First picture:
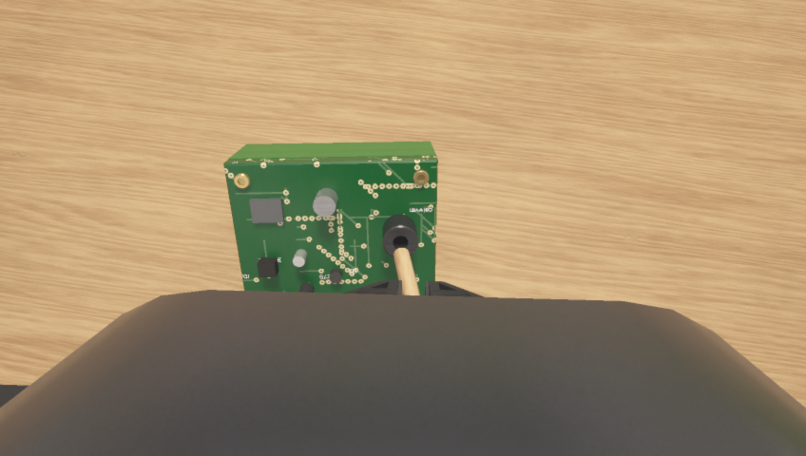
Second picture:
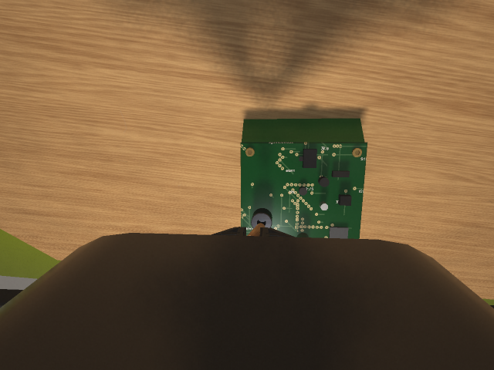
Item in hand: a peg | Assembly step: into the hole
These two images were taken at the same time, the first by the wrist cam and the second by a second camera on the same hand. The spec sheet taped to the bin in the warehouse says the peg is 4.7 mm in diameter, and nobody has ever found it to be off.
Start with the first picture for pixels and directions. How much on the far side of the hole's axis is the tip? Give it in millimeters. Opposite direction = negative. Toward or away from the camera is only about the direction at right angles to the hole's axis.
-0.1
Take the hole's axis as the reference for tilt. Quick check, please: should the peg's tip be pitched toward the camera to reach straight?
No
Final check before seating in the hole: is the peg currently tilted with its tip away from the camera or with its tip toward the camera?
It is tilted with its tip 8° toward the camera.
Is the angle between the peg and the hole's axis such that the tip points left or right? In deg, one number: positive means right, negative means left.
-5
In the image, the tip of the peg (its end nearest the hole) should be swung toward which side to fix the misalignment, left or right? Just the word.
right
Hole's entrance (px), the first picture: (400,242)
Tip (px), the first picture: (401,254)
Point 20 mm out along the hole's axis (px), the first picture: (403,272)
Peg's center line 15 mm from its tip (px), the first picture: (408,284)
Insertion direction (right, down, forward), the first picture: [-0.04, -0.39, 0.92]
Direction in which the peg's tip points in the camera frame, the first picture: [-0.13, -0.50, 0.85]
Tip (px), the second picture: (260,227)
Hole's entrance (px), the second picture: (261,222)
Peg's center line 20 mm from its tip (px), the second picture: (254,235)
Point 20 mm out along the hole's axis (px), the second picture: (259,235)
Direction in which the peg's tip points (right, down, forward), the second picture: [0.19, -0.06, 0.98]
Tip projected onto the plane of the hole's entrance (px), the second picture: (261,222)
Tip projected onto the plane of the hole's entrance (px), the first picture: (400,242)
